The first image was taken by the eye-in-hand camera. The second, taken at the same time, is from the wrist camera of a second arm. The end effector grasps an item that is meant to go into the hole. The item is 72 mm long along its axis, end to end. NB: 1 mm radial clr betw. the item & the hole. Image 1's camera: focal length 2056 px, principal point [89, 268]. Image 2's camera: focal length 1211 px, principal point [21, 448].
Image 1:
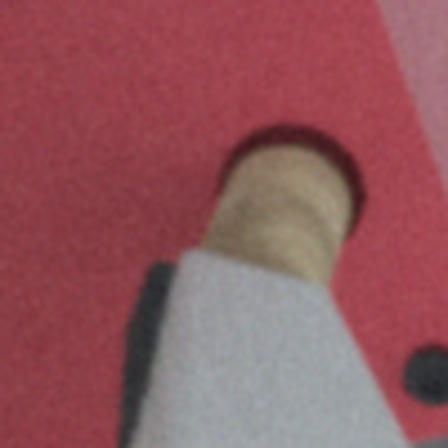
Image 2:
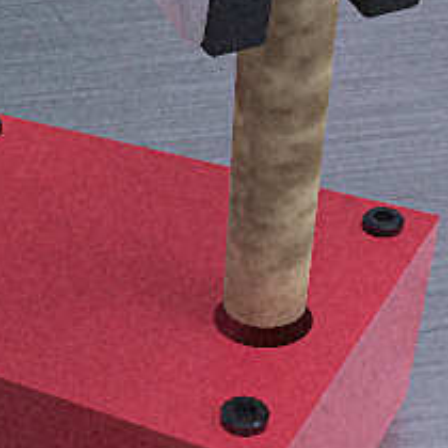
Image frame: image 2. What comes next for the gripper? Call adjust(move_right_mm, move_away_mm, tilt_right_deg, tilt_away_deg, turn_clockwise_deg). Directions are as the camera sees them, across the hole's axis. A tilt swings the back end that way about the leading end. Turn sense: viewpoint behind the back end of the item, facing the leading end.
adjust(0.0, 0.0, 0, 0, 0)

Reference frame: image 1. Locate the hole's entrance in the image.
[291, 192]

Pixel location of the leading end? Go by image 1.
[287, 204]

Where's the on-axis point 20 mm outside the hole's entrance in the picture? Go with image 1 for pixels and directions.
[247, 315]

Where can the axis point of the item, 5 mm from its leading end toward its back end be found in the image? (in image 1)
[277, 233]

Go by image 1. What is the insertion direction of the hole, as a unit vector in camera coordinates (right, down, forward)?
[0.23, -0.44, 0.87]

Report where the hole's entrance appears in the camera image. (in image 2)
[262, 318]

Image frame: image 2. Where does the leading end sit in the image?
[264, 303]

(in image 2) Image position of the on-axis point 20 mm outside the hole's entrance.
[276, 159]

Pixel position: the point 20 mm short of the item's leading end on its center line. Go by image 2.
[277, 140]

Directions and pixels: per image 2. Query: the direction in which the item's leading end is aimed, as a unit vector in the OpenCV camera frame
[0.07, 0.74, 0.67]

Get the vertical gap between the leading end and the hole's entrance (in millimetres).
2.1

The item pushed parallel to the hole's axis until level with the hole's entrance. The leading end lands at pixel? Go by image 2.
[262, 318]

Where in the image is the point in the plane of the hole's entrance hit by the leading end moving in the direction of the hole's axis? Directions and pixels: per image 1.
[291, 192]
